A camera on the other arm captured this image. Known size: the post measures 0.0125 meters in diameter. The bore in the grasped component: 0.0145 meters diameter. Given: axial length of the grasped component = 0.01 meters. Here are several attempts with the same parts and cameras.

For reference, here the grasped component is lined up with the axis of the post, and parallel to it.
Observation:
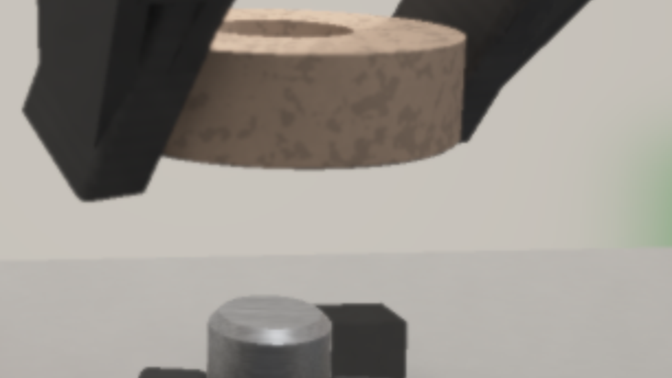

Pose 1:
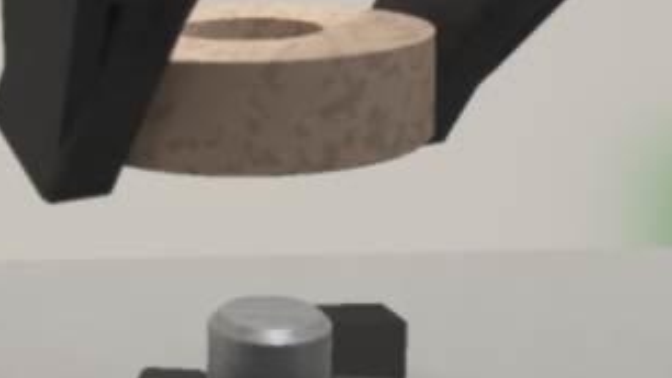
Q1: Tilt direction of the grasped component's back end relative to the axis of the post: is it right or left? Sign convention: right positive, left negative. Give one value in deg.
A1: -2
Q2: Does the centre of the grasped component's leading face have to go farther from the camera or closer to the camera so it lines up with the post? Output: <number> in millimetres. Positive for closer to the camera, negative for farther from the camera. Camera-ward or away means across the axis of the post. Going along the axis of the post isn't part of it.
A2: -1
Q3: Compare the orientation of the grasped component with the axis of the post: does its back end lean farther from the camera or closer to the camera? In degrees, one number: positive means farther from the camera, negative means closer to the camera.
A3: -2
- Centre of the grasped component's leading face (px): [249, 129]

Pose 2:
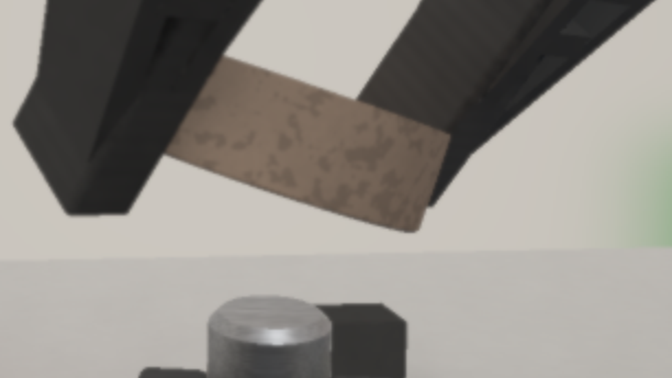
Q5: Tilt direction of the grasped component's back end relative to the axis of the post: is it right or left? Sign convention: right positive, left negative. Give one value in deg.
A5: +17
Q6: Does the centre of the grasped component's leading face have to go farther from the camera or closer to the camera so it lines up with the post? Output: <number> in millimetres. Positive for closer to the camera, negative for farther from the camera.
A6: +1
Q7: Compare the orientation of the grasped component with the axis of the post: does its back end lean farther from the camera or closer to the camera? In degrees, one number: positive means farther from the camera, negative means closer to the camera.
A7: +10
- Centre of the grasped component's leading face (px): [247, 173]

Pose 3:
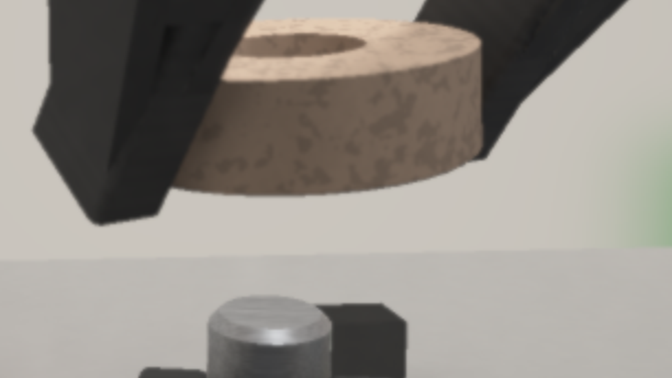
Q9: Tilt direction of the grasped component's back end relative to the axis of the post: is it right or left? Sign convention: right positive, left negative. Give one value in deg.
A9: -4
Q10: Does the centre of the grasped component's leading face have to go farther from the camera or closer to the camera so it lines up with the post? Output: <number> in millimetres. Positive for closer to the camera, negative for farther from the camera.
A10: -2
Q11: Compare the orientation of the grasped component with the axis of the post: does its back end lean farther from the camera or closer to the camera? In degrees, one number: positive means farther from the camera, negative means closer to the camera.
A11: -2
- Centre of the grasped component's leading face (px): [293, 147]

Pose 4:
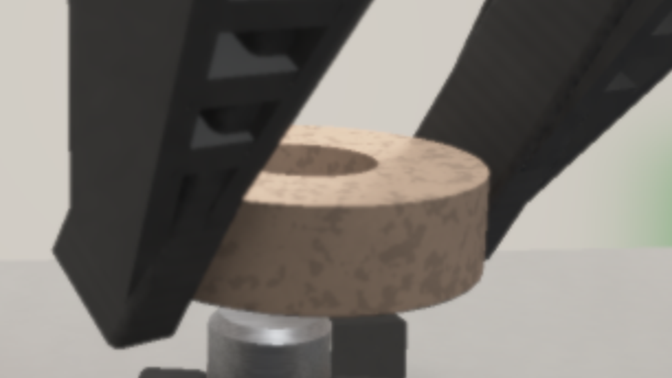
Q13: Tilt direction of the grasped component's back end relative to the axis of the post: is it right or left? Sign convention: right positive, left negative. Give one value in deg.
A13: 0
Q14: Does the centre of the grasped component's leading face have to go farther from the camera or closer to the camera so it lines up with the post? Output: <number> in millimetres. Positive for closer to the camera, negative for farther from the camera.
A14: 0
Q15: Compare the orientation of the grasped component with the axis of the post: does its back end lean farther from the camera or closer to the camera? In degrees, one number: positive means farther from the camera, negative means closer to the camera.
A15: 0
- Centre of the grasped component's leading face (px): [301, 258]

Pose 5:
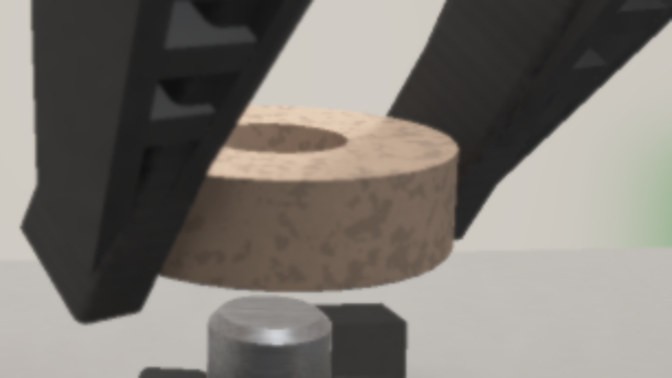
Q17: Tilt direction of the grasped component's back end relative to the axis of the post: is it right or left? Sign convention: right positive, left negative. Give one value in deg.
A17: 0
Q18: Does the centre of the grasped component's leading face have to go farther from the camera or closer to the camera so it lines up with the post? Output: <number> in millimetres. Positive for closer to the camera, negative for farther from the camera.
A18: 0
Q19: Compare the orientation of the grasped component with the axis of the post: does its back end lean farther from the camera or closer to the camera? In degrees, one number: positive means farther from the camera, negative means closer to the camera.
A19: 0
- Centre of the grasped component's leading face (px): [271, 236]

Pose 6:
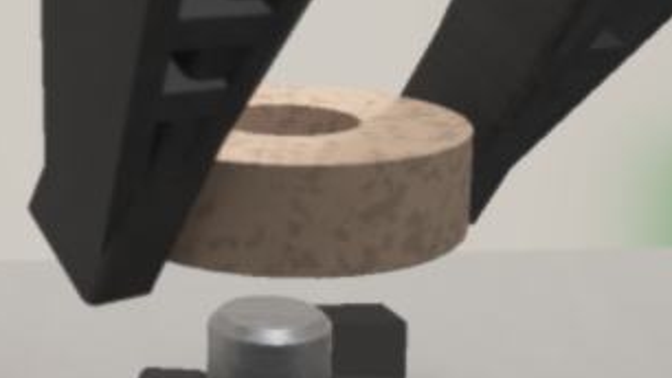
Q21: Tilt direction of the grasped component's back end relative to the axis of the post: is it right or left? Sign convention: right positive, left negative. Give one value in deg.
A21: -1
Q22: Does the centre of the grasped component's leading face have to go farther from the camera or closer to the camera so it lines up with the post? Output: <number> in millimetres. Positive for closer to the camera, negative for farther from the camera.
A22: -2
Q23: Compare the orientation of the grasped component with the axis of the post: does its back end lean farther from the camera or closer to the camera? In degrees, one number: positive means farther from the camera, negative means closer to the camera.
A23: -1
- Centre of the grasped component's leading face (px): [283, 219]

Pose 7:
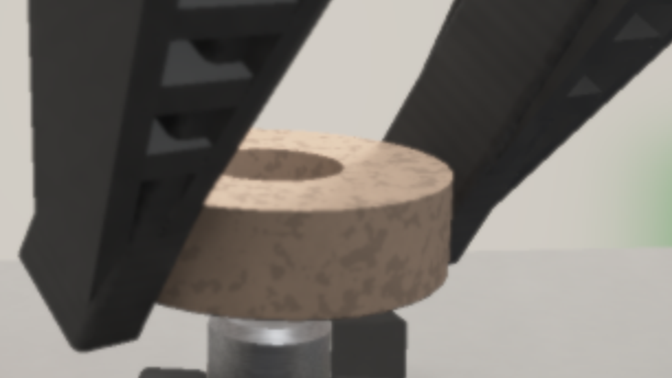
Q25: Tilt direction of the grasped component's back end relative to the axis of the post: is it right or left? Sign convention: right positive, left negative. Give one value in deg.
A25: 0
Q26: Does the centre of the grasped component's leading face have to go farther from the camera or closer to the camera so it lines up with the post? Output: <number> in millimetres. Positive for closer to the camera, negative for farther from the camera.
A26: +1
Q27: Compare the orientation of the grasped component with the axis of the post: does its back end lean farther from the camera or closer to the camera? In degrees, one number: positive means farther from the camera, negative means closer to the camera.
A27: 0
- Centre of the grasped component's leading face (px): [267, 262]
